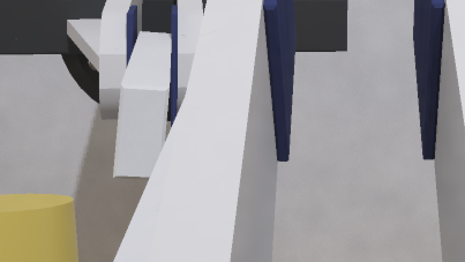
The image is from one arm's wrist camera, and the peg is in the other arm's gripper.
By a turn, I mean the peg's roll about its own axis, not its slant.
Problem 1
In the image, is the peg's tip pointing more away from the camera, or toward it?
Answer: toward
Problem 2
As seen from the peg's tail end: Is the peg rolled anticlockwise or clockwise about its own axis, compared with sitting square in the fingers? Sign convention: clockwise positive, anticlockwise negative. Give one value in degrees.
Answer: -5
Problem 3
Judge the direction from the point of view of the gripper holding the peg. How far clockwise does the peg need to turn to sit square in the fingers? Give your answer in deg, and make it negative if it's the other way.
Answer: 5
